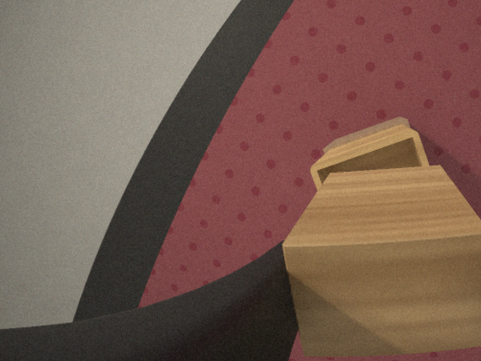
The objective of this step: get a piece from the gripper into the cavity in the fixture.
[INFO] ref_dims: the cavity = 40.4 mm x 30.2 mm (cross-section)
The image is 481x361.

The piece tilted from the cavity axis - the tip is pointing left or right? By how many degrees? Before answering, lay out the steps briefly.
Tip at [387, 206]
50 mm back along its center line: [389, 282]
If it were straight, that would be at [395, 272]
The difference has a component of 5.9 px left
At about 5.19 px/mm, that's 5.9 / 5.19 = 1.1 mm
Its tail end leans asin(1.1 / 50) = 1° that way, so its tip points right
Answer: right, 1°
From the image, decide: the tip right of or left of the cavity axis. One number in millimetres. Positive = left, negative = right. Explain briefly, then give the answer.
Tip at [387, 206], cavity at [376, 189]
Gap along the axis ≈ 30.9 mm
Pushed straight in, it lands at [385, 186]
Its miss has a component of 8.4 px right
Scale that way ≈ 2.5 px/mm
Offset = 8.4 / 2.5 = 3.4 mm
Answer: -3.4
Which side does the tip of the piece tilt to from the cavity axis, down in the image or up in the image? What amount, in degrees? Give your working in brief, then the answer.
Tip at [387, 206]
50 mm back along its center line: [389, 282]
If it were straight, that would be at [395, 272]
The difference has a component of 9.3 px down in the image
At about 4.58 px/mm, that's 9.3 / 4.58 = 2.0 mm
Its tail end leans asin(2.0 / 50) = 2° that way, so its tip points up in the image
Answer: up, 2°
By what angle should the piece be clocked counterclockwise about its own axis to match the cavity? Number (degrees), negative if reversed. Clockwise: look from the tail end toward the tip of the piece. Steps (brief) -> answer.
Across its tip, its midline runs from [334, 209] to [441, 202]
Matched to the cavity, that would run from [337, 222] to [439, 188]
So it's rolled about 15° clockwise
Answer: 15
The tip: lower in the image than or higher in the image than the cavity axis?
higher
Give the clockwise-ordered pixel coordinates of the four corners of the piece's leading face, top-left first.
[330, 172], [439, 164], [442, 237], [337, 244]
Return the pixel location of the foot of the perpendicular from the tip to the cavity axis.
[377, 209]
